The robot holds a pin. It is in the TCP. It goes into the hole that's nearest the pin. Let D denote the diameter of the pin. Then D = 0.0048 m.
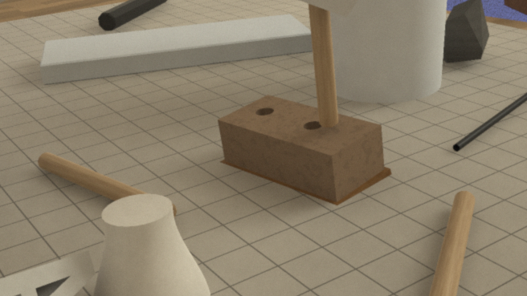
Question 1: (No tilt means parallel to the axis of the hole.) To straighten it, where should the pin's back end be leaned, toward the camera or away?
It should be leaned away from the camera.

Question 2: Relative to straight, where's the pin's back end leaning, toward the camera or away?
It's leaning toward the camera.

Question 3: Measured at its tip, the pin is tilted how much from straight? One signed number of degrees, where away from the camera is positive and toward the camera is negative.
+7°

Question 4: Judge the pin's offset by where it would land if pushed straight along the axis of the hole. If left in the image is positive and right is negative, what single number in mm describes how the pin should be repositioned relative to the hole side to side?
+4.1 mm

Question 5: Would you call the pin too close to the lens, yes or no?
Yes

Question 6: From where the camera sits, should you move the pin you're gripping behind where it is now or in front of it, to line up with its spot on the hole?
Behind
